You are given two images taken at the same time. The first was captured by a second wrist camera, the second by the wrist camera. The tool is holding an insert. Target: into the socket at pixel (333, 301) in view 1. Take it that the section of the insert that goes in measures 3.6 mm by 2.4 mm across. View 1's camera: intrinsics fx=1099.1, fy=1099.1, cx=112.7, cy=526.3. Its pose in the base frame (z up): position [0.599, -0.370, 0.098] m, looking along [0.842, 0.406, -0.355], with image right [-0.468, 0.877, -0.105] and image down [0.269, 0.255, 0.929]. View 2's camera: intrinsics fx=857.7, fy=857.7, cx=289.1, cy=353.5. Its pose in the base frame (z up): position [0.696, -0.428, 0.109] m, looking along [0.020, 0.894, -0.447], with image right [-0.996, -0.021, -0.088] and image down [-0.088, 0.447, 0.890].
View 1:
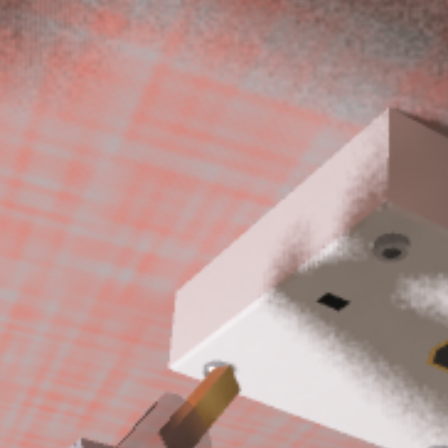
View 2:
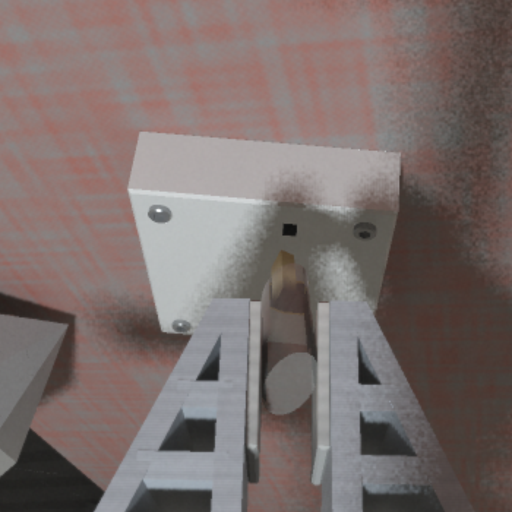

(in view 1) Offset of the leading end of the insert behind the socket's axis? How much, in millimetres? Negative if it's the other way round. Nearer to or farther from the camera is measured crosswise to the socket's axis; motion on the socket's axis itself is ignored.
-9

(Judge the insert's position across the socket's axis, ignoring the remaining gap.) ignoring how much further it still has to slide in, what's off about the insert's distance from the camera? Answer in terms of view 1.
it's too close

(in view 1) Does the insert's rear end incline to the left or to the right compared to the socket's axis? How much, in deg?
23° left

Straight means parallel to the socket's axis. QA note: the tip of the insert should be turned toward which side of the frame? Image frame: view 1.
Left

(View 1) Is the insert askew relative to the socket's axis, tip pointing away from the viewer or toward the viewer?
away

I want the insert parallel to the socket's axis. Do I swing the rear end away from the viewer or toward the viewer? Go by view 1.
away

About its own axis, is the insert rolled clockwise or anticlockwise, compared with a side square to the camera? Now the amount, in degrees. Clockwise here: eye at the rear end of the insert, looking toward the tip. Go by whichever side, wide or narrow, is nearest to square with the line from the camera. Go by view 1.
Unclear from this view: probably between 44° clockwise and 6° clockwise. I'd look again from closer, or from another side.

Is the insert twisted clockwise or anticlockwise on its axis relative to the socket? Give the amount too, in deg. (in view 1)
24° clockwise

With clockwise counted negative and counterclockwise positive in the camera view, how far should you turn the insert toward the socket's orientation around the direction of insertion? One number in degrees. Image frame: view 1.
+24°

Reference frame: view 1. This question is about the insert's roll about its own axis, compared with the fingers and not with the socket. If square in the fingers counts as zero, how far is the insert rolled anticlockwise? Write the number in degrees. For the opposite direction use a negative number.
-25
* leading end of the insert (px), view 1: (228, 378)
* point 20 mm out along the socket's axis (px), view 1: (328, 436)
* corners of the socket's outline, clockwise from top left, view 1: (315, 301), (328, 292), (351, 302), (338, 311)
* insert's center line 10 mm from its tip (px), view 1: (189, 423)
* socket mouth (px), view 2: (289, 229)
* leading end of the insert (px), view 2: (282, 260)
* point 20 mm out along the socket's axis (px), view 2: (279, 321)
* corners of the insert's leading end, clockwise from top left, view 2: (281, 249), (293, 254), (284, 272), (271, 267)
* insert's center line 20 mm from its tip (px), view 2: (286, 318)
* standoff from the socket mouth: 17 mm
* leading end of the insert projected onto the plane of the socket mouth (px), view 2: (291, 178)
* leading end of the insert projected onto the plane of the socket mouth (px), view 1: (237, 261)

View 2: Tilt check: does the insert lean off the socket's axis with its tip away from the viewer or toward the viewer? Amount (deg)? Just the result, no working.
33° away
